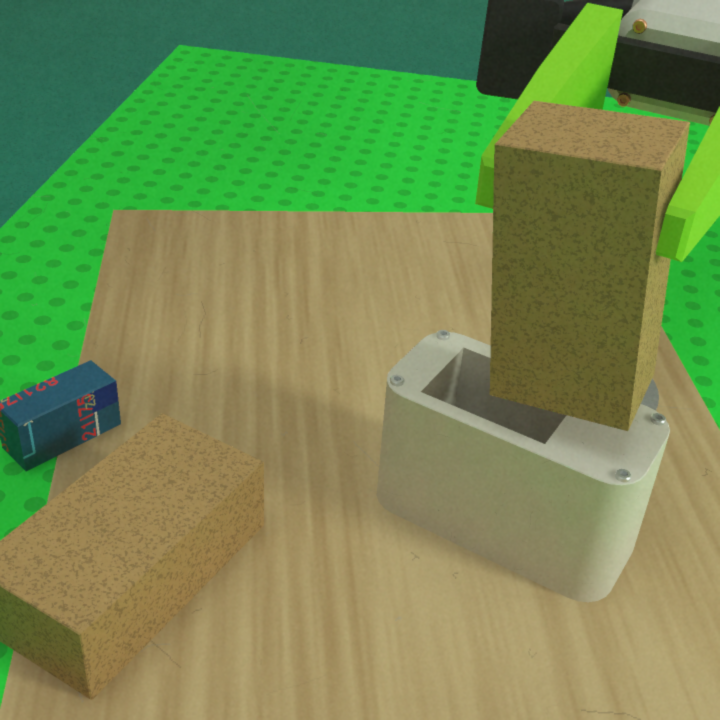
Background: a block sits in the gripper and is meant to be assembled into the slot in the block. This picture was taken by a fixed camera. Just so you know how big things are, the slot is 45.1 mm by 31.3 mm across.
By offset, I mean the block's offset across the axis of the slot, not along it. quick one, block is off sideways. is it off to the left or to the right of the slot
to the right
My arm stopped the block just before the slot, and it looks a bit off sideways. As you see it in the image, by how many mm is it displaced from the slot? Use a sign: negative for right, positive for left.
-21.7 mm
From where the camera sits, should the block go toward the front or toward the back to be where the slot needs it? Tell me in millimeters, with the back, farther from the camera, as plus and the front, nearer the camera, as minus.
+6.1 mm
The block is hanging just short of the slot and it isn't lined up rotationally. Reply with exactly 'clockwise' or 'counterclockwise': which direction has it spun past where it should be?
counterclockwise
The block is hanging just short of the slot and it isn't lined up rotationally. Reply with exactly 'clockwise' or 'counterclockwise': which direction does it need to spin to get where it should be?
clockwise
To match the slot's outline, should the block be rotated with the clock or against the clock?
with
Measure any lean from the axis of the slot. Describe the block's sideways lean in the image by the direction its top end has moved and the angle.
Left, 6.4°
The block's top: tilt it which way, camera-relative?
Away from the camera.
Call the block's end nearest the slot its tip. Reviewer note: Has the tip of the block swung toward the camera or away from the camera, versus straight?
The tip has swung 2.1° away from the camera.
